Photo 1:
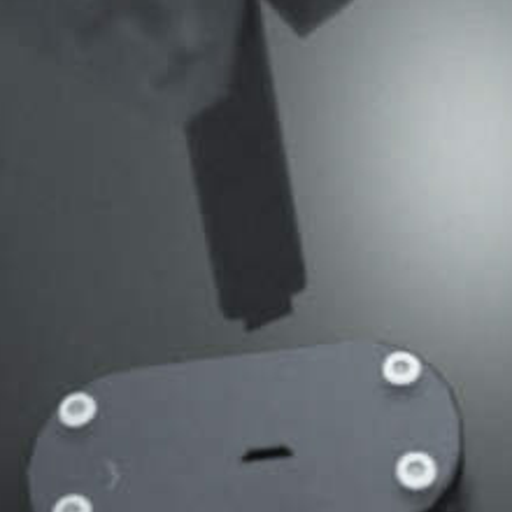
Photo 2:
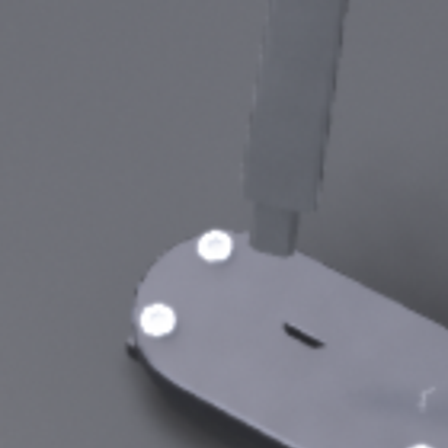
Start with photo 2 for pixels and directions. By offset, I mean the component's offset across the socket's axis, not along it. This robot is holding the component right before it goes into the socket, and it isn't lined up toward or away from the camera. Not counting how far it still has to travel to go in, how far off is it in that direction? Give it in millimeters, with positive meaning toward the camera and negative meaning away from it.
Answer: +1.0 mm
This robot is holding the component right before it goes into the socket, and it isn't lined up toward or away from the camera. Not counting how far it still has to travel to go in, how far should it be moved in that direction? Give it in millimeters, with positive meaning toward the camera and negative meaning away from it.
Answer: -1.0 mm
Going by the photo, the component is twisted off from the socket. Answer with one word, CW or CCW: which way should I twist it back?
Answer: CW
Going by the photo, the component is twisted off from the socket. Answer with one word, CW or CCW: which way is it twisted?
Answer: CCW
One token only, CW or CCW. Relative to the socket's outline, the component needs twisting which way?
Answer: CW
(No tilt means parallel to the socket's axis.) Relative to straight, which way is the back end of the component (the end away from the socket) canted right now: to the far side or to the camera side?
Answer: Far side
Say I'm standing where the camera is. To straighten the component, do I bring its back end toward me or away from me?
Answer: Toward
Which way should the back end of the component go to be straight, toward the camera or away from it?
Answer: Toward the camera, by 16°.
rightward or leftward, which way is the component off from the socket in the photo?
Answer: leftward
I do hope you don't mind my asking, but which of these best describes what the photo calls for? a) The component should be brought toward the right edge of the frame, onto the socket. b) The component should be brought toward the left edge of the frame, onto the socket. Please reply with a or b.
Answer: a
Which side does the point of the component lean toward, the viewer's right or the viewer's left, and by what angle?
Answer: The viewer's left, 6°
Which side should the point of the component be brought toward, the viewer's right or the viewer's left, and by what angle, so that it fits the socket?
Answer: The viewer's right, 6°
